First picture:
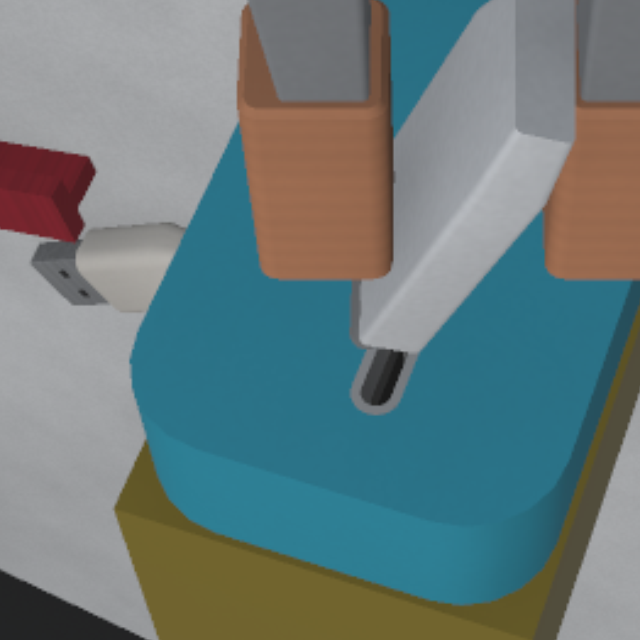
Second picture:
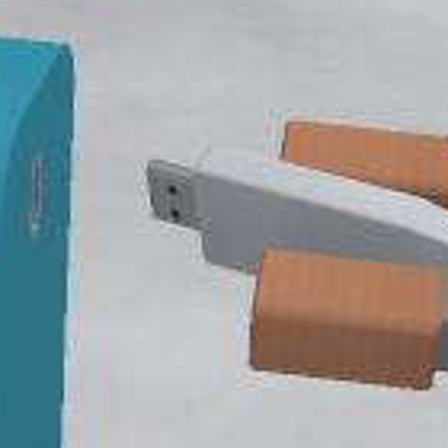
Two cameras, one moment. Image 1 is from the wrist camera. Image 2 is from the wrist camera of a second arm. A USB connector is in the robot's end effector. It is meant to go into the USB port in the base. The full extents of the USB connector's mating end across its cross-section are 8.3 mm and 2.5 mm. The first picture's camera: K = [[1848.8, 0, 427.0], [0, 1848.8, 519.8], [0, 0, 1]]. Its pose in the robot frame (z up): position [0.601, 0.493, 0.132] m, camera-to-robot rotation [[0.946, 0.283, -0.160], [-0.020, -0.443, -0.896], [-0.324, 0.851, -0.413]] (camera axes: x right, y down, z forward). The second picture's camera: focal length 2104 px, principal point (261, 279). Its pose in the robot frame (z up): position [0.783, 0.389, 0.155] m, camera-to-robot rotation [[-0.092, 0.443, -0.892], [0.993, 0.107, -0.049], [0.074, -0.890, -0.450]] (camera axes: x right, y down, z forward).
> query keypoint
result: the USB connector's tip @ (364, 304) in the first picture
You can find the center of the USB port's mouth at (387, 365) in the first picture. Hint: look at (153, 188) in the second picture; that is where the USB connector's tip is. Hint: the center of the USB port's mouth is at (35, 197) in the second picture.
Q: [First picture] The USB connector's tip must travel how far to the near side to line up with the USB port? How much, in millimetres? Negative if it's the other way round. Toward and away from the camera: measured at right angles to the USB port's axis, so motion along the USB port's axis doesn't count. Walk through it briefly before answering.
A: The first picture: tip at (364, 304), USB port at (387, 365)
The second picture: tip at (153, 188), USB port at (35, 197)
Let g be the gap along the axis, d the offset away from the first picture's camera, and s the offset to the right in the first picture
s ≈ -1.7 mm
In the first picture it looks 5.1 mm out along the axis: 0.51 g + 0.86 d + 0.01 s = 5.1
In the second picture it looks 13.2 mm out along the axis: 0.98 g + 0.13 d - 0.12 s = 13.2
Solving: g = 13.5 mm, d = -2.1 mm
Answer: -2.1

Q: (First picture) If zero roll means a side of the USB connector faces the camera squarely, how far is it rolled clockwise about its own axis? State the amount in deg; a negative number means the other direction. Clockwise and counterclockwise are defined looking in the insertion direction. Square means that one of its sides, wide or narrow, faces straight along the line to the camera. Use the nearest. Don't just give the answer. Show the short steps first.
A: Across its tip, its midline runs from (350, 302) to (378, 307)
Square to the camera, that would run from (352, 295) to (376, 313)
So it's rolled about 31° counterclockwise
Answer: -31

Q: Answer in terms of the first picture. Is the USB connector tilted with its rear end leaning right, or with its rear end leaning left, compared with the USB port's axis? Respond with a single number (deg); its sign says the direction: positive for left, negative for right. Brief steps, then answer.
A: Tip at (364, 304)
30 mm back along its center line: (496, 126)
If it were straight, that would be at (350, 65)
The difference has a component of 142.2 px right
At about 14.67 px/mm, that's 142.2 / 14.67 = 9.7 mm
Its rear end leans asin(9.7 / 30) = 19° that way, so its tip points left
Answer: -19

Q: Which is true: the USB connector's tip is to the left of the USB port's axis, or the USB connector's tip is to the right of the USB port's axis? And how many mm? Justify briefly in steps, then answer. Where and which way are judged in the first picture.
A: Tip at (364, 304), USB port at (387, 365)
Gap along the axis ≈ 13.4 mm
Pushed straight in, it lands at (369, 386)
Its miss has a component of 18.9 px left
Scale that way ≈ 11.18 px/mm
Offset = 18.9 / 11.18 = 1.7 mm
Answer: 1.7 mm left

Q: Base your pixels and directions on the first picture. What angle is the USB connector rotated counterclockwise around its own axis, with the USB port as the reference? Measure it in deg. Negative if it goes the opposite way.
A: +19

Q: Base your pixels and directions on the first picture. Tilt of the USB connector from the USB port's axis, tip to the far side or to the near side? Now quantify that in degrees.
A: 8° to the far side

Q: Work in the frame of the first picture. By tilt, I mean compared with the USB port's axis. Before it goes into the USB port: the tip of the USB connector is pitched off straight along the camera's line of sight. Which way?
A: Away from the lens
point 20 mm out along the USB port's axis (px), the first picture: (382, 237)
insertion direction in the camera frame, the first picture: [0.00, 0.44, 0.90]
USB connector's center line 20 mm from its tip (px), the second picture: (311, 231)
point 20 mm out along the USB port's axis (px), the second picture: (208, 217)
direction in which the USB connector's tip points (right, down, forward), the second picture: [-0.89, -0.26, 0.38]
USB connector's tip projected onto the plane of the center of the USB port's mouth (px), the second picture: (37, 174)

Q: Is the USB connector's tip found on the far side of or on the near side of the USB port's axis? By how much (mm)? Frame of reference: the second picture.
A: 0.3 mm to the near side
